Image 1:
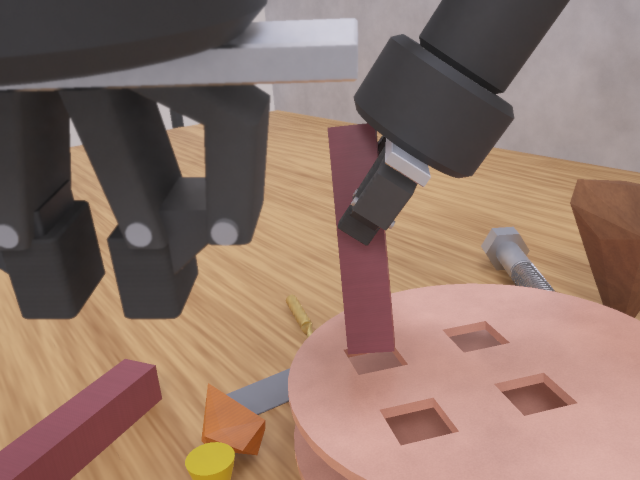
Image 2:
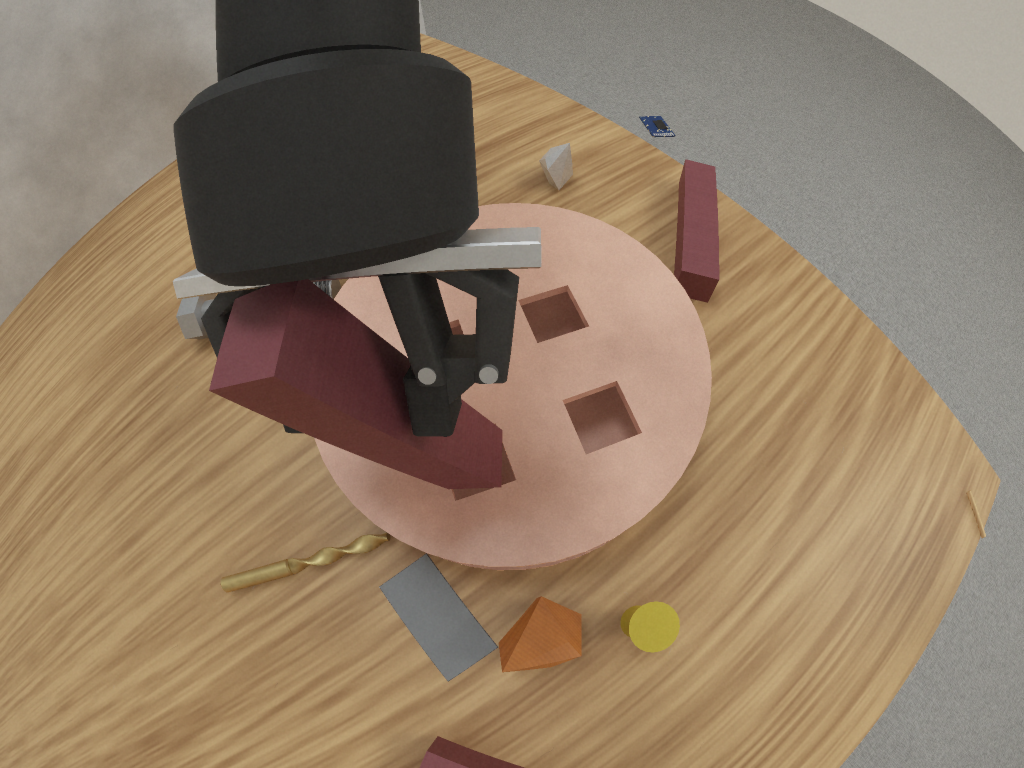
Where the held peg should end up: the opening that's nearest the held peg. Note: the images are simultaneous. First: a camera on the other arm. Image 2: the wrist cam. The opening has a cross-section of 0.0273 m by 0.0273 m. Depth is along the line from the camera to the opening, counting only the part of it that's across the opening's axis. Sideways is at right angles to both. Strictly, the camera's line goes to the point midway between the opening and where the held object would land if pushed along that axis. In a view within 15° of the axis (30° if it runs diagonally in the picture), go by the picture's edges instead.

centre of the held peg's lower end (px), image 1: (372, 347)
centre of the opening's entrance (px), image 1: (374, 356)
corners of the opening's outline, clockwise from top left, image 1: (343, 349), (389, 340), (408, 364), (358, 375)
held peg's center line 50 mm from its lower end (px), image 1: (363, 254)
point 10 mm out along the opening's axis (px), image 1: (373, 340)
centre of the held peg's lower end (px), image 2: (475, 460)
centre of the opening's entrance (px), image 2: (475, 461)
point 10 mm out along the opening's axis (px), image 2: (472, 454)
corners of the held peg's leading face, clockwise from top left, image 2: (451, 434), (502, 430), (501, 487), (448, 489)
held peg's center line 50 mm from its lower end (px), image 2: (410, 425)
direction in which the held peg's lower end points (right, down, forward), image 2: [0.35, 0.37, 0.86]
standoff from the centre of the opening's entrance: 6.0 mm
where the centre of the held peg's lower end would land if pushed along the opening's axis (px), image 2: (476, 463)
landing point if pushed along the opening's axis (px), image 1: (372, 357)

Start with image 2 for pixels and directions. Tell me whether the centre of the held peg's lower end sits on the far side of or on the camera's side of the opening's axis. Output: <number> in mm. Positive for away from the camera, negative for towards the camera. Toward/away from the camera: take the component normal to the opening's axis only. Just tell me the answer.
-1.2

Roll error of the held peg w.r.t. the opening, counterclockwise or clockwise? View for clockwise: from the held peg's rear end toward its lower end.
clockwise

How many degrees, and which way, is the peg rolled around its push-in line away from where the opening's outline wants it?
21° clockwise.

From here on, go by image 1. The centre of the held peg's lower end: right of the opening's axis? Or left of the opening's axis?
left

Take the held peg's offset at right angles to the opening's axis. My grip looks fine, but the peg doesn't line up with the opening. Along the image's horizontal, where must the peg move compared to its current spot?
To the right of it.
